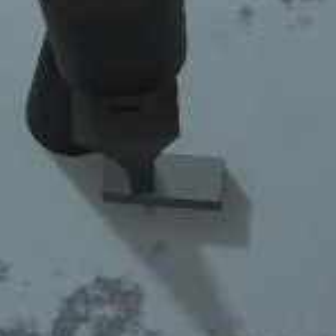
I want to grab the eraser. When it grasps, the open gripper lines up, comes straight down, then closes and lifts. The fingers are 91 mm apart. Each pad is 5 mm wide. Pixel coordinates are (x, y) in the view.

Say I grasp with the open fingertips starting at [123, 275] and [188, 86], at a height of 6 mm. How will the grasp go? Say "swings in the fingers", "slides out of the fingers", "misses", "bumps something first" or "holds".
holds
